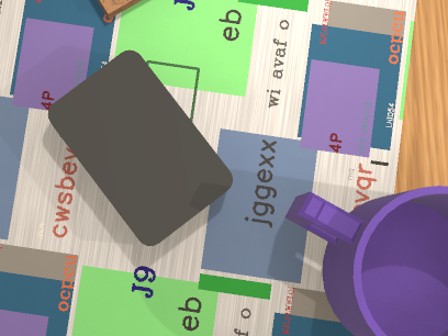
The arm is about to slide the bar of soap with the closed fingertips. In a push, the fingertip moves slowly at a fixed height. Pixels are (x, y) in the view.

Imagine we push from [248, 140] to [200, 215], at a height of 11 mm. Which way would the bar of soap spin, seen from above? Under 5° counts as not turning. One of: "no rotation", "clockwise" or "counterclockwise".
clockwise
